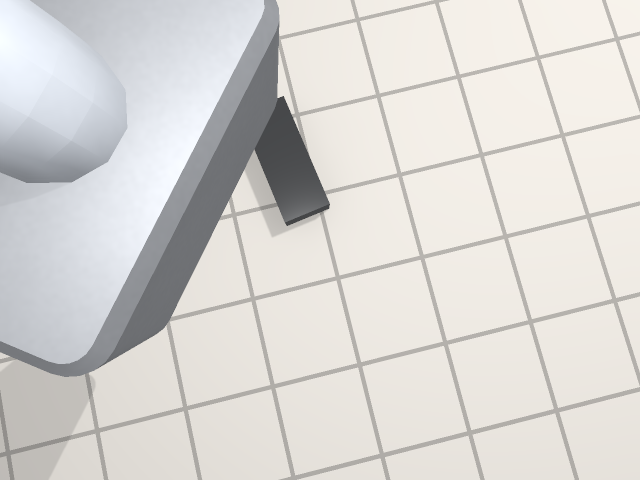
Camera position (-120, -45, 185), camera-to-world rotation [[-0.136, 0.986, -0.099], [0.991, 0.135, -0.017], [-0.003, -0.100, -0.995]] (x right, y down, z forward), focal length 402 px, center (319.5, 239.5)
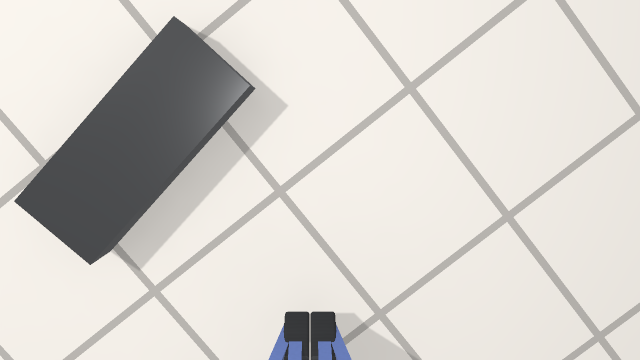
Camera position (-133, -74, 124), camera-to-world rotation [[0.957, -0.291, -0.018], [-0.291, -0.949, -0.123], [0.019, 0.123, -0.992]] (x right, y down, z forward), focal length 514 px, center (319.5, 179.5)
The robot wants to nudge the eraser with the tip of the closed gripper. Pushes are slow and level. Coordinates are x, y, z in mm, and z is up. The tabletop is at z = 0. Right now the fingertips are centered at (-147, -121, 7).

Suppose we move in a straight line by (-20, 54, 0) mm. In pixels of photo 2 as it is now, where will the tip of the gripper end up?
(156, 129)

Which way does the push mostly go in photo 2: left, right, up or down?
up

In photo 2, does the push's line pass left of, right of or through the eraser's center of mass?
Right of it

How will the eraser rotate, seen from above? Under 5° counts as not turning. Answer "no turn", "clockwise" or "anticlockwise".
anticlockwise
